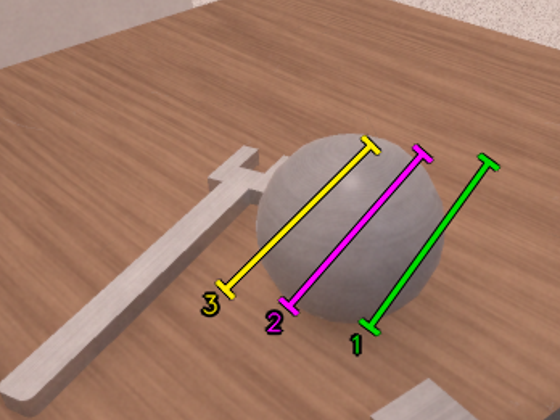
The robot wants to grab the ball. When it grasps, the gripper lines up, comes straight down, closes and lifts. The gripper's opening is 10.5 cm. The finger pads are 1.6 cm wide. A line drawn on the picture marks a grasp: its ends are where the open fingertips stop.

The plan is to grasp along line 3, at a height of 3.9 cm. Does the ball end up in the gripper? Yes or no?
Yes
